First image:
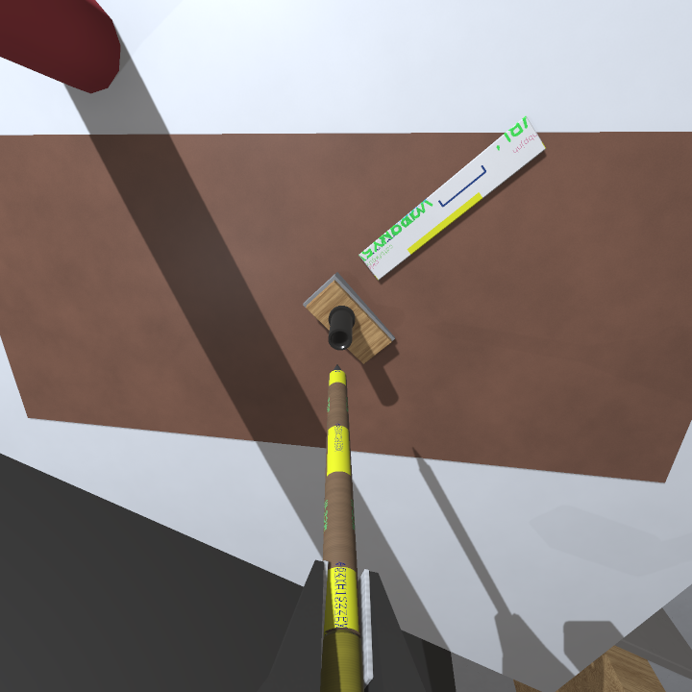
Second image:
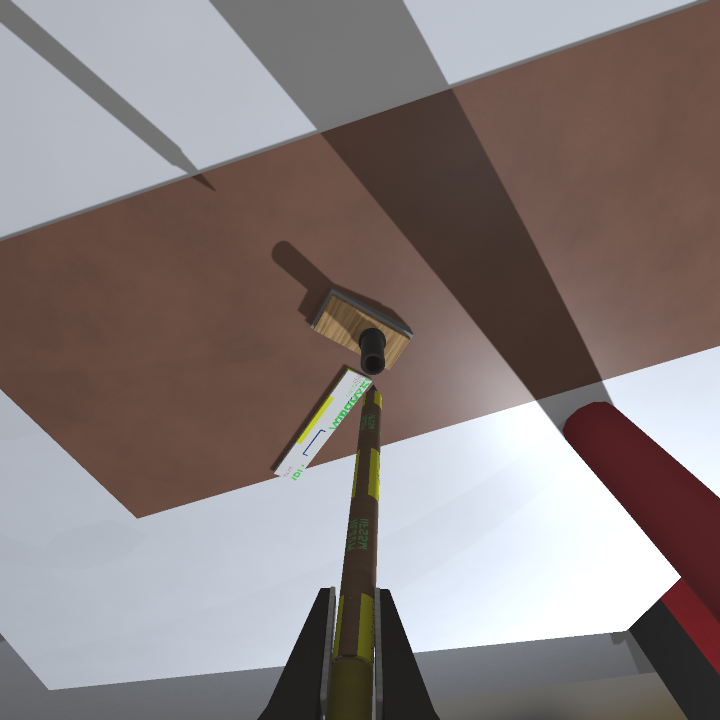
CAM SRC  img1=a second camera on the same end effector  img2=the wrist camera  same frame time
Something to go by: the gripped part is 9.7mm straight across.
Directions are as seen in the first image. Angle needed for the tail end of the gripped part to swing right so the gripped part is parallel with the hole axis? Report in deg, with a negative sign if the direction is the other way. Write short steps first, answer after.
Leading end at (337, 365)
50 mm back along its center line: (338, 423)
If it were straight, that would be at (332, 422)
The difference has a component of 5.8 px right
At about 2.3 px/mm, that's 5.8 / 2.3 = 2.5 mm
Its tail end leans asin(2.5 / 50) = 3° that way, so its leading end points left
Answer: -3
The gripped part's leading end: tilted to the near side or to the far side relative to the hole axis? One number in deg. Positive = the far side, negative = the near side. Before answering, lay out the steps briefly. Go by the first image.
If it were straight, the gripped part would be seen about 30° from end-on
It's seen about 31° from end-on
Its tail end leans 31 - 30 = 1° to the far side, so its leading end points to the near side
Answer: -1
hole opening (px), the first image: (340, 339)
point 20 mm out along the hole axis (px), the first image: (338, 354)
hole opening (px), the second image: (372, 364)
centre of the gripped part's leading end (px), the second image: (373, 385)
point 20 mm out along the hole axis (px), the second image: (373, 380)
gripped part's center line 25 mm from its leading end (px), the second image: (371, 411)
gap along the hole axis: 29.4 mm
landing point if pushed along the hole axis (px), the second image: (372, 361)
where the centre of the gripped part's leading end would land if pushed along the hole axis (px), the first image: (339, 342)
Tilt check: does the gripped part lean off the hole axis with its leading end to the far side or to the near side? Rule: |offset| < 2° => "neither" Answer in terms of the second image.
neither
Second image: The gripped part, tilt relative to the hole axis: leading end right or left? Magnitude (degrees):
3° right
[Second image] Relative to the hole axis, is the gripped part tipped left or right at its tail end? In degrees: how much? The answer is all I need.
3° left
